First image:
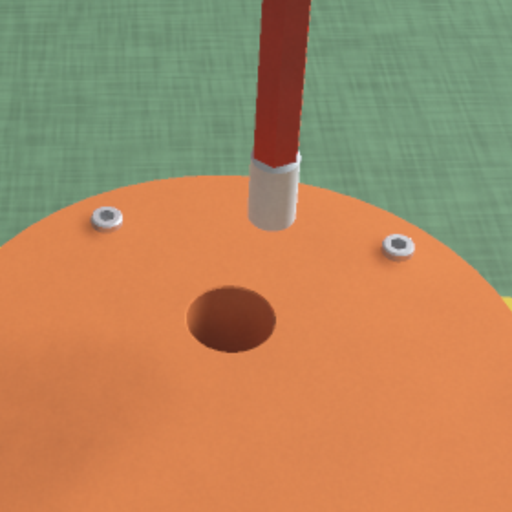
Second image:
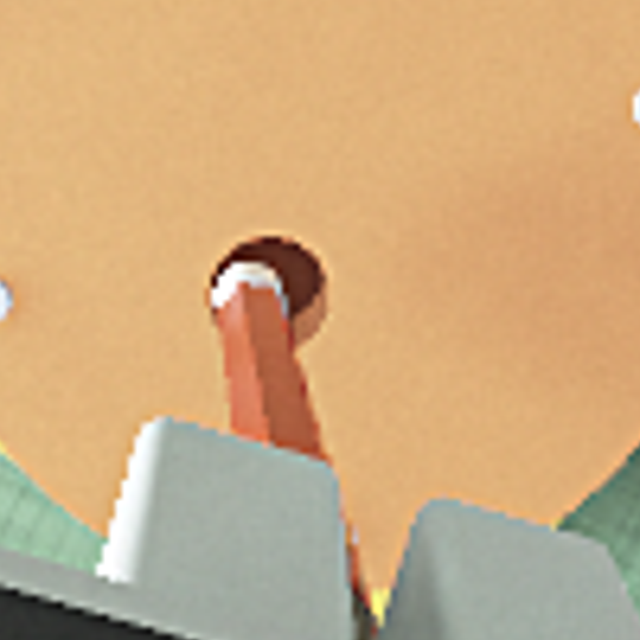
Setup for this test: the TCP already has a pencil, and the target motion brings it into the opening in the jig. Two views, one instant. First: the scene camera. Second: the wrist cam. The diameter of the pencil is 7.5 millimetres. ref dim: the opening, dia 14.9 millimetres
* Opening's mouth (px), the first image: (230, 318)
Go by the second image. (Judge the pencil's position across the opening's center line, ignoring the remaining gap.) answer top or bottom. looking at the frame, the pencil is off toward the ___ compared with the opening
top
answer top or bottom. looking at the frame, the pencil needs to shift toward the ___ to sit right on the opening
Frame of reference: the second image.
bottom
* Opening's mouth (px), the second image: (271, 296)
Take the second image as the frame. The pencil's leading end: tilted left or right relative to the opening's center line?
Left
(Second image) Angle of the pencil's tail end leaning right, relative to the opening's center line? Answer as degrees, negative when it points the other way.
2
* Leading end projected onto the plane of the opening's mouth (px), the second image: (247, 253)
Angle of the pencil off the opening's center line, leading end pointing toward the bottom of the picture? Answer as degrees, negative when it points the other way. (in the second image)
2
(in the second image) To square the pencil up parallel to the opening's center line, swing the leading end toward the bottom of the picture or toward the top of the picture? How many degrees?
Up, 2 degrees
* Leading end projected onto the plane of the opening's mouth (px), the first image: (261, 333)
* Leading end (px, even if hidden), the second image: (248, 293)
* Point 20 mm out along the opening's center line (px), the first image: (235, 231)
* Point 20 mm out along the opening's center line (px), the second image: (273, 329)
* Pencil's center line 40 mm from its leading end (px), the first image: (286, 9)
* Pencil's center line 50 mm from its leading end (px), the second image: (266, 379)
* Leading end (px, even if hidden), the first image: (271, 218)
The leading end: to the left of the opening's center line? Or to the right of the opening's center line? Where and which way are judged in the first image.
Right
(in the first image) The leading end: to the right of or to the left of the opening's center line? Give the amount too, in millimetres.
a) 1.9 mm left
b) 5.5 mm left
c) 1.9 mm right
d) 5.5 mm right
d
